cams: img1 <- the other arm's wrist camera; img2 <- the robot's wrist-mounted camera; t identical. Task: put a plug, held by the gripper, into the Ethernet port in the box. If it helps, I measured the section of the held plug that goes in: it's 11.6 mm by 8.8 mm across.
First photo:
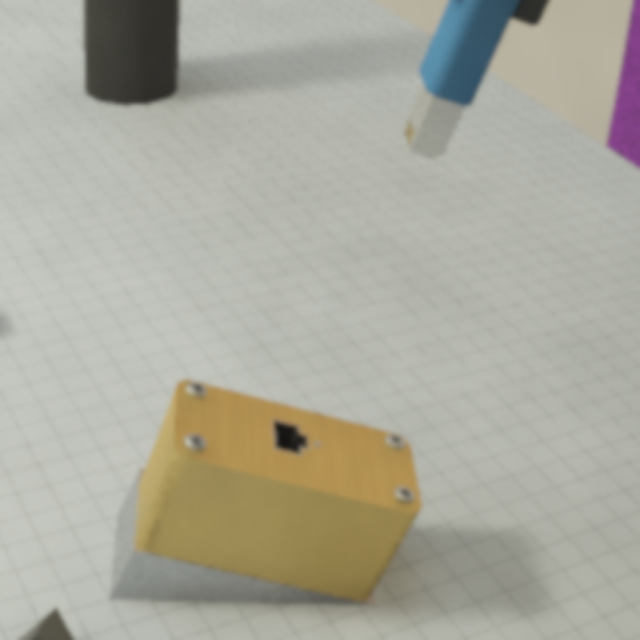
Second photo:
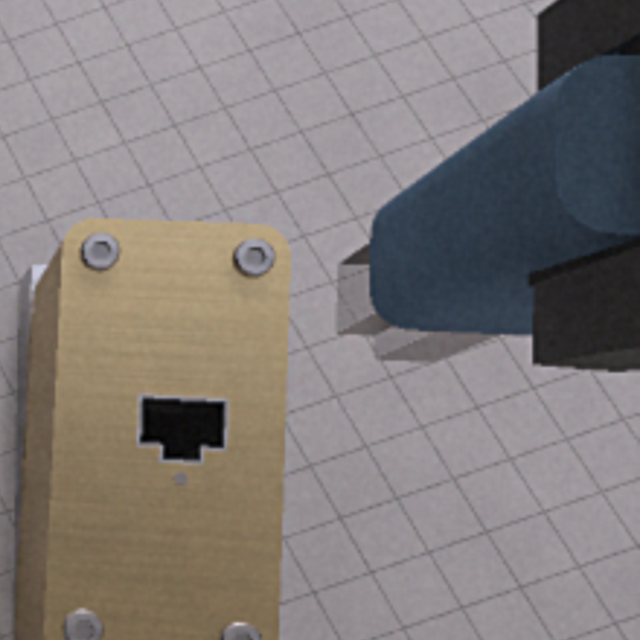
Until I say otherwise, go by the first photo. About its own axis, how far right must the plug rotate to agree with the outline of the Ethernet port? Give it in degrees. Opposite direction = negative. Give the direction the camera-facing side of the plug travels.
0.0
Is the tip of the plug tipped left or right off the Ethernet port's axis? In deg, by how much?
left, 0.3°
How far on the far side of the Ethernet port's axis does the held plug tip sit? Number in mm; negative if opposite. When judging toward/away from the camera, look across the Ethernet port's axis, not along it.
0
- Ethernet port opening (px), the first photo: (287, 437)
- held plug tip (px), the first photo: (418, 145)
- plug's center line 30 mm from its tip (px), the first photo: (470, 30)
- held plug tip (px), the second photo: (403, 302)
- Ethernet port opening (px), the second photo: (182, 422)
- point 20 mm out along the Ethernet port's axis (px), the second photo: (215, 404)
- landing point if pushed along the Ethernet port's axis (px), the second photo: (182, 422)
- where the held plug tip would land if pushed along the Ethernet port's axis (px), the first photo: (287, 437)
